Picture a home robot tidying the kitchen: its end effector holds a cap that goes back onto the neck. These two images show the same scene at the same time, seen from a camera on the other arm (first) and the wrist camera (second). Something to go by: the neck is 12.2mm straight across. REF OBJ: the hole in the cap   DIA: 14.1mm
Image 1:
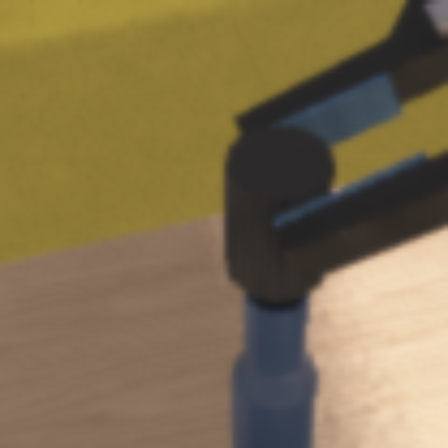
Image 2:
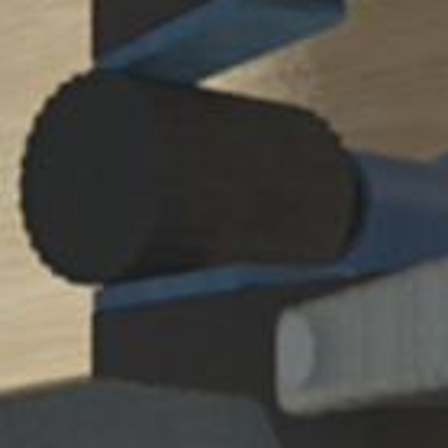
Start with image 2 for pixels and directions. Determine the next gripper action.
It's lined up and straight, so guide it straight on.
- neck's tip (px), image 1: [276, 289]
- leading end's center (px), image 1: [277, 263]
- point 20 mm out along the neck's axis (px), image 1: [278, 211]
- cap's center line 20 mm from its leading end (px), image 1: [279, 183]
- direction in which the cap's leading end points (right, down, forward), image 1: [0.00, 0.66, 0.75]
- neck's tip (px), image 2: [321, 206]
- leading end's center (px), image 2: [276, 202]
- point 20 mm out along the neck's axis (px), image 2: [183, 188]
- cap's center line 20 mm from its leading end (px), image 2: [129, 182]
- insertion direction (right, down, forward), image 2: [0.75, 0.00, 0.66]
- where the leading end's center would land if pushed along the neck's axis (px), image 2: [321, 207]
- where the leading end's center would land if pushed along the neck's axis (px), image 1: [276, 289]

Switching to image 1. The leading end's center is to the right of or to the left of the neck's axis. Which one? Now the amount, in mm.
0.0 mm
